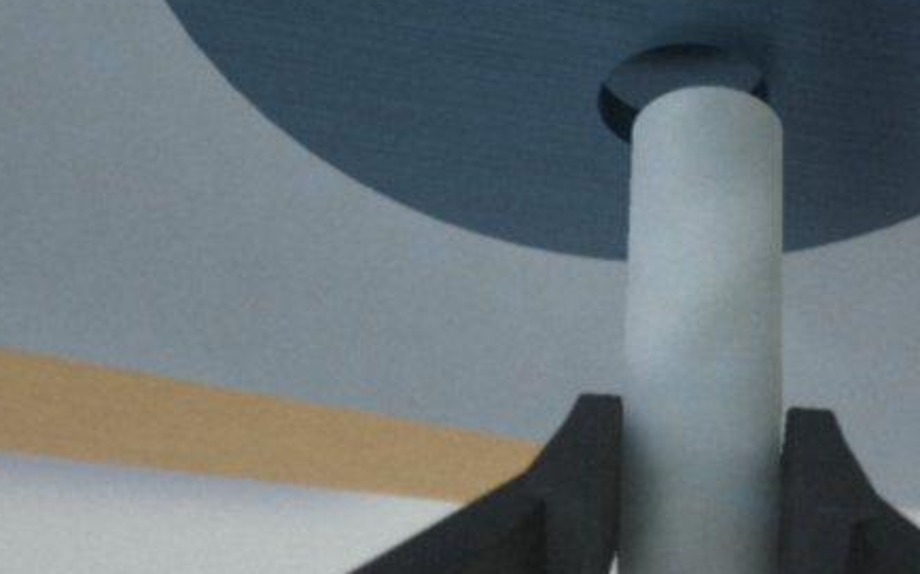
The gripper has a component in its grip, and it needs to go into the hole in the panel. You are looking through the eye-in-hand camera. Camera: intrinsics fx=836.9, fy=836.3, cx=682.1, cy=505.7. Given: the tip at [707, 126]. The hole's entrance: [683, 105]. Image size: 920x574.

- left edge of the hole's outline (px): [598, 109]
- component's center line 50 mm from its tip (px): [701, 423]
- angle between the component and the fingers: 56°
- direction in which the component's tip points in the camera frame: [0.02, -0.98, 0.18]
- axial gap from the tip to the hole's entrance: 0.0039 m
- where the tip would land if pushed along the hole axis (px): [707, 104]
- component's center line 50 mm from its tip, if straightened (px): [717, 424]
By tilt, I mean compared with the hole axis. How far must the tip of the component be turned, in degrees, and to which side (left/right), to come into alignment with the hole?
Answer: 3 degrees, left
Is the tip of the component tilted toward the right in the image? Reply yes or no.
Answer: yes
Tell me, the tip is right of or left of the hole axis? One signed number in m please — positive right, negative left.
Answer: 0.0038
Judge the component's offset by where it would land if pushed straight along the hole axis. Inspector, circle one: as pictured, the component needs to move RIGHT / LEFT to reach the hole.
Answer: Left
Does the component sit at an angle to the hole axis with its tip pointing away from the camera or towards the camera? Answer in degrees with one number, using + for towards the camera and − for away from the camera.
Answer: 0
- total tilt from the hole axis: 3°
